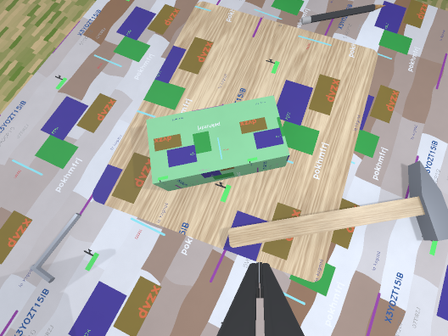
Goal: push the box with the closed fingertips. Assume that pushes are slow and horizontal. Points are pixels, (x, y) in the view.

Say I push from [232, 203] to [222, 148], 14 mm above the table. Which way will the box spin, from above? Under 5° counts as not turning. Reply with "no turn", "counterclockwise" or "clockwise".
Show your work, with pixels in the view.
In the view, it goes mostly up.
The center of mass is at [219, 144].
The push's line passes through the center of mass.
Pushing up, through the center of mass, slides it with almost no turn.
Answer: no turn
